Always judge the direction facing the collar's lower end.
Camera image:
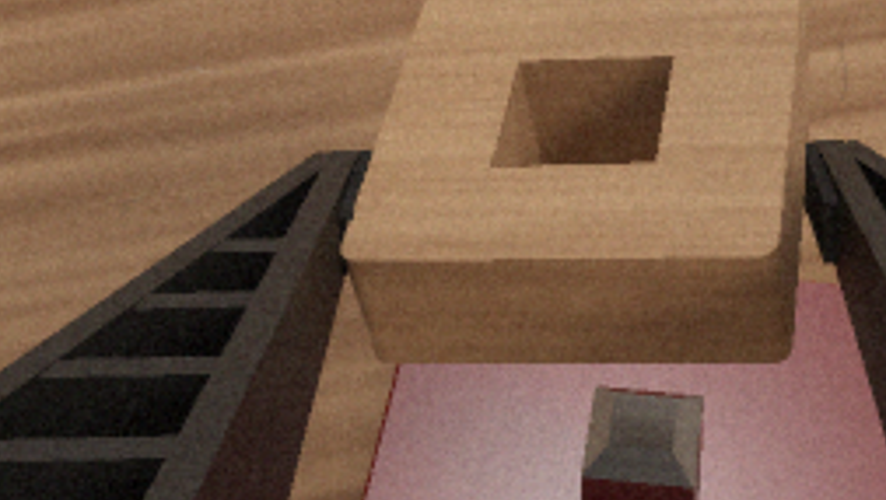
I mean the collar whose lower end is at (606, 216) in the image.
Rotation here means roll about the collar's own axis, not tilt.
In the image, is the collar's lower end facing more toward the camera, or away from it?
Away
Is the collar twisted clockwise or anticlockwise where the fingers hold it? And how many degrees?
Anticlockwise, 9.0 degrees
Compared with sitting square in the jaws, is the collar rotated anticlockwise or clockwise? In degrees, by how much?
Anticlockwise, 9.0 degrees
